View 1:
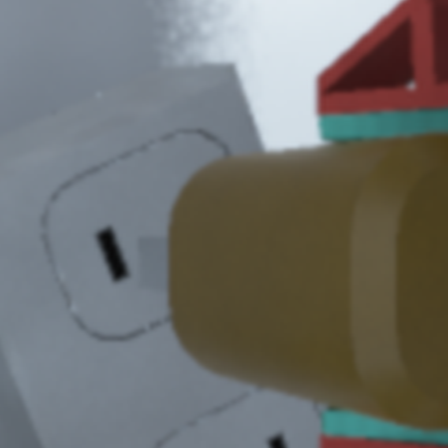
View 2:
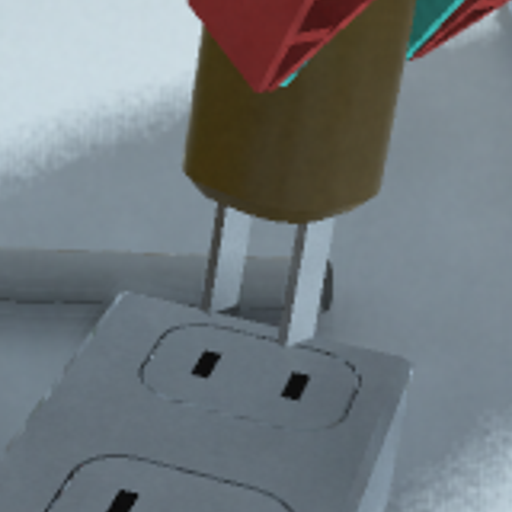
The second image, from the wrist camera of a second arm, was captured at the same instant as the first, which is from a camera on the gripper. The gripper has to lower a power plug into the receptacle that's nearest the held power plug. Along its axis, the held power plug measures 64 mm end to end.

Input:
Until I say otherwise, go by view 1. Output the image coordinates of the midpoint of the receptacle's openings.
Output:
x=154, y=235

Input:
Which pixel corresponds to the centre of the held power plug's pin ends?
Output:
x=191, y=260

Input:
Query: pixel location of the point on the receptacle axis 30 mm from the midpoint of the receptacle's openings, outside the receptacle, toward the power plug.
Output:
x=260, y=265

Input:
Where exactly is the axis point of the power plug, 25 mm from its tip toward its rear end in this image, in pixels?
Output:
x=278, y=267

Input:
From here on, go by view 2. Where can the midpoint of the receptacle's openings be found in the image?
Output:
x=250, y=375

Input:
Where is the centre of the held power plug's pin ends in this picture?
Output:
x=256, y=325

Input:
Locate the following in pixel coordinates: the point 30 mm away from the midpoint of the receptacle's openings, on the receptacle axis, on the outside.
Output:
x=279, y=176

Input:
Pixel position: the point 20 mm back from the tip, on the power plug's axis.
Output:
x=280, y=185

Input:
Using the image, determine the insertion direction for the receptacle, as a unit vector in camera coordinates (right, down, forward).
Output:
[-0.08, 0.89, 0.45]

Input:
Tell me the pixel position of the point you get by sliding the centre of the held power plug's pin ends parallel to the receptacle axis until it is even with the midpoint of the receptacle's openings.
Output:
x=247, y=384

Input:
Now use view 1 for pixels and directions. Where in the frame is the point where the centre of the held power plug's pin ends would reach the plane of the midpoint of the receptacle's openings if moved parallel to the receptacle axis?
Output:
x=162, y=251

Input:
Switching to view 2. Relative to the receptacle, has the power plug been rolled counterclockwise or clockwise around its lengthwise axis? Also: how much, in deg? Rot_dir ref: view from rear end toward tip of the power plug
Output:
23 degrees clockwise

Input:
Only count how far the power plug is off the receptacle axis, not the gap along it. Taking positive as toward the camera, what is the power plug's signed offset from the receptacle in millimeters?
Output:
+2.6 mm

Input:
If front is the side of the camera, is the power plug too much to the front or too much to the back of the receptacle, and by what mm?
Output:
Too much to the front, 2.6 mm.

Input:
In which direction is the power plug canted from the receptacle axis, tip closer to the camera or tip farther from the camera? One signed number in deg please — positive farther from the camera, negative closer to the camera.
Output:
-6

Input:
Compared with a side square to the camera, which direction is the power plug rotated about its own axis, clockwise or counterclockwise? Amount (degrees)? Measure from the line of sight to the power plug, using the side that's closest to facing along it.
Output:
33 degrees clockwise

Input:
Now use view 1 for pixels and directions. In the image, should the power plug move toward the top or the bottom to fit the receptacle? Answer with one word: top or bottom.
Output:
top

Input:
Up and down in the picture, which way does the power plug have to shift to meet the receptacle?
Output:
Up
